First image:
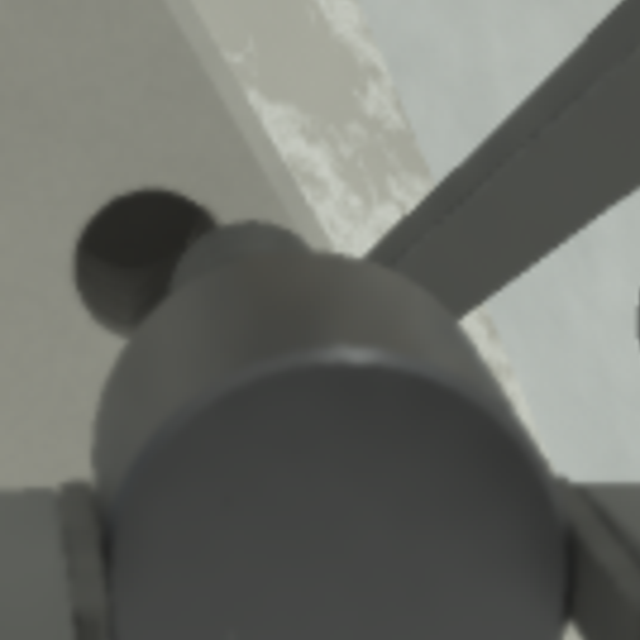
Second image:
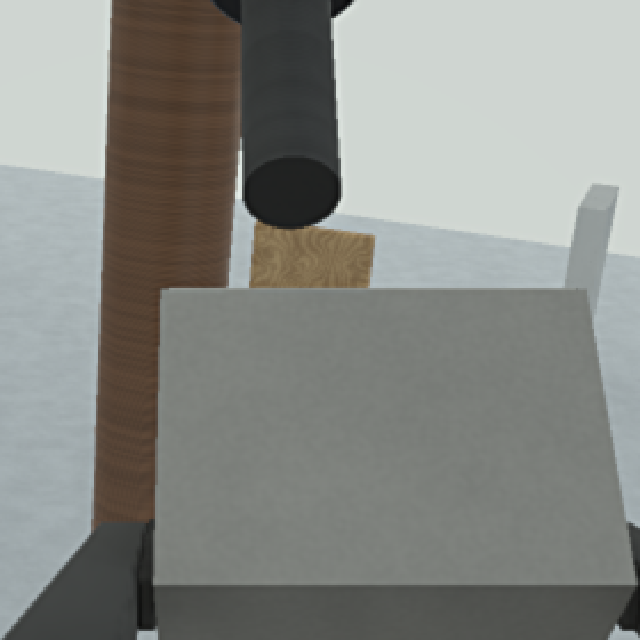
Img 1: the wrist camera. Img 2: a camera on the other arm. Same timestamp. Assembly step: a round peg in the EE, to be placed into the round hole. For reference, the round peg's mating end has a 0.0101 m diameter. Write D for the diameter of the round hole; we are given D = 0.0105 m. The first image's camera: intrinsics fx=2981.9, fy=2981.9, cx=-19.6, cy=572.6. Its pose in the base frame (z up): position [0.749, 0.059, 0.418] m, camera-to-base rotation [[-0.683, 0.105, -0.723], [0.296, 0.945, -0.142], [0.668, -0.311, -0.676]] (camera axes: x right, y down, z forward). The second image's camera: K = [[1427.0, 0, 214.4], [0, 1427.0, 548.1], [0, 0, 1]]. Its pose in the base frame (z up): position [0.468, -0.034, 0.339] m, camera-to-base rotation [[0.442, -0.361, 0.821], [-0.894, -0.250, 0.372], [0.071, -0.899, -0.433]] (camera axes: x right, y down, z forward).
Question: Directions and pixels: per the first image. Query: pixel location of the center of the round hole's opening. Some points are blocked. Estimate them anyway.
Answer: (151, 267)
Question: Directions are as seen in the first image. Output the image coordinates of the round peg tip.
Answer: (249, 301)
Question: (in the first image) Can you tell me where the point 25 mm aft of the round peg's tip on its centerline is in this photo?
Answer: (278, 395)
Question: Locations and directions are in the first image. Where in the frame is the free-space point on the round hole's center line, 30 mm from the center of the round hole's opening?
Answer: (178, 364)
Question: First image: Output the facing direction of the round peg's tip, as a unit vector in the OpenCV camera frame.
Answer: [0.02, -0.29, 0.96]
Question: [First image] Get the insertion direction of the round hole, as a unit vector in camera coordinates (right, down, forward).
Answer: [0.00, -0.28, 0.96]
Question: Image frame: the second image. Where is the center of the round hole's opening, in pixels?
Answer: (312, 352)
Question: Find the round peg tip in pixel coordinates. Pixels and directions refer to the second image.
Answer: (291, 193)
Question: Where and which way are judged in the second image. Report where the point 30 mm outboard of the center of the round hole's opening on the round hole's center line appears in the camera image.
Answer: (303, 134)
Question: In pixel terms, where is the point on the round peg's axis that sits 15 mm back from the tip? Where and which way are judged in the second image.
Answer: (288, 92)
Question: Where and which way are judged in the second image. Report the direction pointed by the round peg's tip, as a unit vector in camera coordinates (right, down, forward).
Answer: [0.00, 0.85, -0.52]
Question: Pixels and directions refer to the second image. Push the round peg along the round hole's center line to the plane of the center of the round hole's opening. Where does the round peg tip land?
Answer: (296, 320)
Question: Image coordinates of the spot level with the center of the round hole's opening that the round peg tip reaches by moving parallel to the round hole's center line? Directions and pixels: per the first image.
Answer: (229, 253)
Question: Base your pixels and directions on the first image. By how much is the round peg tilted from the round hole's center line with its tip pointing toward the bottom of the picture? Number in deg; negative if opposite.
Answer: 0
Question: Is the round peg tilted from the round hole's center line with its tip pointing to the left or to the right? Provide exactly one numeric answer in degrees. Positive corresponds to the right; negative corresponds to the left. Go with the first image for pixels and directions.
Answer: 1
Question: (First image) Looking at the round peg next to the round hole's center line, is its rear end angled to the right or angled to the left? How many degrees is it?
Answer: 1° left
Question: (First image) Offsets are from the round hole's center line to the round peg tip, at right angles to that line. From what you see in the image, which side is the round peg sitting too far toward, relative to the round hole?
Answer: The right
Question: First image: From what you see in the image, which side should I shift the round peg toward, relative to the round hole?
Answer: The left
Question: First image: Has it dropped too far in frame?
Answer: No
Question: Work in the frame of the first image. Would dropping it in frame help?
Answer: Yes
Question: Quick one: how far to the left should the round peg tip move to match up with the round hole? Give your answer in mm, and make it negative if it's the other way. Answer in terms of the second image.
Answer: -1.5
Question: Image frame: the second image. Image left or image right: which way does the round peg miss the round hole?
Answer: Image left
